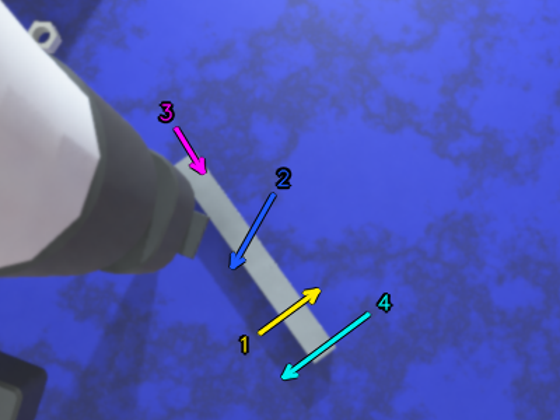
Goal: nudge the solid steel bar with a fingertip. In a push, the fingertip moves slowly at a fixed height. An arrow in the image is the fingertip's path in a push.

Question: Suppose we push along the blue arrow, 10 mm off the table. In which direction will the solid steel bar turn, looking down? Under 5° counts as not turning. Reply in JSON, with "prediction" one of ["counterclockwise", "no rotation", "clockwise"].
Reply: {"prediction": "counterclockwise"}
